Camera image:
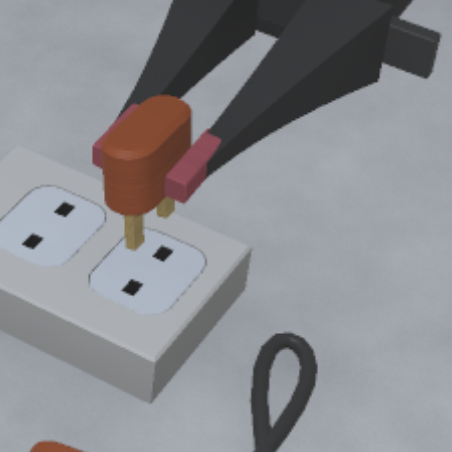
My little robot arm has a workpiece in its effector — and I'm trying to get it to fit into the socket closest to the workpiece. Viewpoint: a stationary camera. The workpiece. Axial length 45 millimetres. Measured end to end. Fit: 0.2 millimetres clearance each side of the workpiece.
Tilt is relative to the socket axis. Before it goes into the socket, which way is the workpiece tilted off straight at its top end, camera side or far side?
Far side
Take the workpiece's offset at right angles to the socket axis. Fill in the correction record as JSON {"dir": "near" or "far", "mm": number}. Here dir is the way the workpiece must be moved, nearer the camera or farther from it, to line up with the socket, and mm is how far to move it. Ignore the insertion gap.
{"dir": "near", "mm": 2.8}
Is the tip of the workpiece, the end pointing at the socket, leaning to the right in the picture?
Yes
